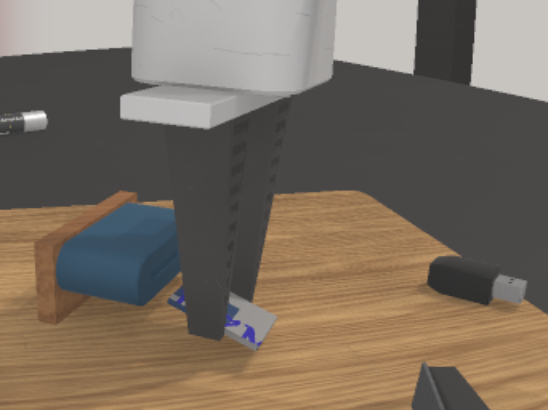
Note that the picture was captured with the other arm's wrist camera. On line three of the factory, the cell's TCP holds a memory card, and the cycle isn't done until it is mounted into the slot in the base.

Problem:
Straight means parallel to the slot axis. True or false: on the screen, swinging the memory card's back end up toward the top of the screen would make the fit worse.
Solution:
False
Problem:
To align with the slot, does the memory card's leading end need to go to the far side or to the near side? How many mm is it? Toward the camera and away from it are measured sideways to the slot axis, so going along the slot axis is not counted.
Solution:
Far side, 14.9 mm
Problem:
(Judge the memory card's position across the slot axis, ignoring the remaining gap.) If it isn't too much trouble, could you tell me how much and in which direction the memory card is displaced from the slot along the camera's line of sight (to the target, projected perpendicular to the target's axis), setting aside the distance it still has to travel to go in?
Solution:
14.9 mm toward the camera
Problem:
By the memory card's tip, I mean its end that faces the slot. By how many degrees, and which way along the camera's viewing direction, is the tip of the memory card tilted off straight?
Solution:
9.2° toward the camera
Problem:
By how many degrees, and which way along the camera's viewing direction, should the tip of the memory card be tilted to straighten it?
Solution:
9.2° away from the camera
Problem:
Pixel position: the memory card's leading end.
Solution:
(181, 287)
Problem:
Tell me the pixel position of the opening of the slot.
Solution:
(165, 265)
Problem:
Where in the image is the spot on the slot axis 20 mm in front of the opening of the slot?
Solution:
(218, 274)
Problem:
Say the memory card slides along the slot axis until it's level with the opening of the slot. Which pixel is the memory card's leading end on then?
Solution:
(146, 280)
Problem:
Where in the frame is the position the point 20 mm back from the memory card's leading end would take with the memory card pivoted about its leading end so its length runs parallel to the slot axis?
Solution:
(239, 297)
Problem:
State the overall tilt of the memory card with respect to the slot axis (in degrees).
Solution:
20.2°
